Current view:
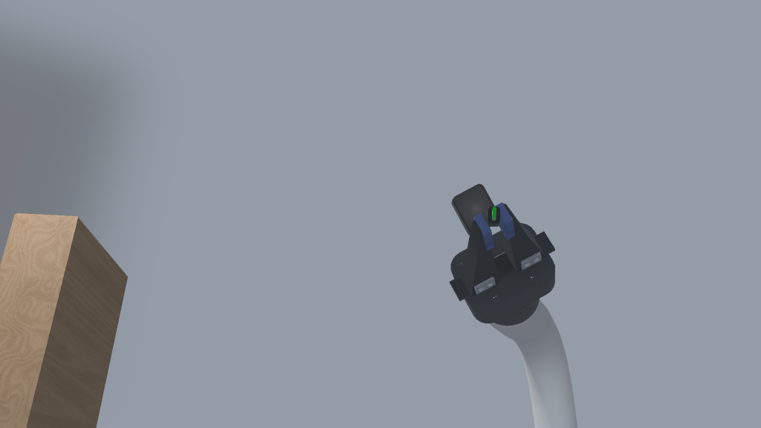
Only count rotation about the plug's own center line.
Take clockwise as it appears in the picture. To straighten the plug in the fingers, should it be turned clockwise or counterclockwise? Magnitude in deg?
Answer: 30° counterclockwise
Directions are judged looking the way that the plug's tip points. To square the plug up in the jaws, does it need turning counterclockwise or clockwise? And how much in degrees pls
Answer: 30° clockwise
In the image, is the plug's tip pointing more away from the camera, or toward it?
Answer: toward
